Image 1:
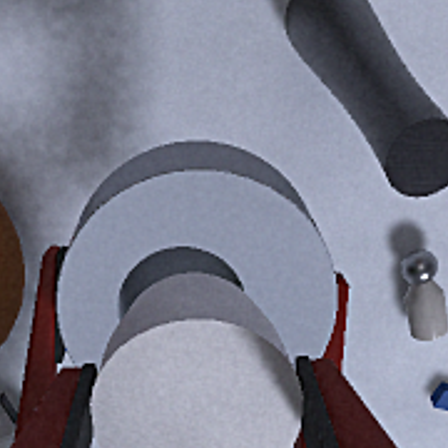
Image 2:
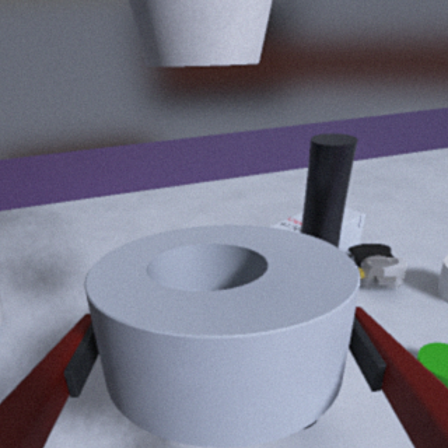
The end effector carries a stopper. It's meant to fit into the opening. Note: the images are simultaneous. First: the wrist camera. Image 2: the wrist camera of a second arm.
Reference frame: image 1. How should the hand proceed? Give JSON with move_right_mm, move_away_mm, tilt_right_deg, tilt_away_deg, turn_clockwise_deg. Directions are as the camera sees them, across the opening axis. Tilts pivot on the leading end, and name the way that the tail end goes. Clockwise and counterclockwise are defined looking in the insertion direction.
{"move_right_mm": -2.3, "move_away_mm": 14.3, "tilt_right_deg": 0, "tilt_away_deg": -2, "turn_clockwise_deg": 0}
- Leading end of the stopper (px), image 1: (192,338)
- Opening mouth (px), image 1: (181,309)
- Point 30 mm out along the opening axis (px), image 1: (182,361)
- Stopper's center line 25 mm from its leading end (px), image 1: (195,406)
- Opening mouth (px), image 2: (207,264)
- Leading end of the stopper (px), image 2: (202,64)
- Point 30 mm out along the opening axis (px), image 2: (202,149)
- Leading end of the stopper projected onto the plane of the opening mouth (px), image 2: (209,246)
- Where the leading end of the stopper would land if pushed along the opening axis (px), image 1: (189,257)

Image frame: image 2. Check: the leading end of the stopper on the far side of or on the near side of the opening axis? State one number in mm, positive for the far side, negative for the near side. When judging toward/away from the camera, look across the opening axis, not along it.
14.4

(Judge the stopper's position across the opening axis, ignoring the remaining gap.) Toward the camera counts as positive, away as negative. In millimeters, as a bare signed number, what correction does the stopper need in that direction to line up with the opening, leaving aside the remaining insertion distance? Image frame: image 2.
14.4

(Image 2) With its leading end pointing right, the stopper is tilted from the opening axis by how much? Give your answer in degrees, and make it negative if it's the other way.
-1
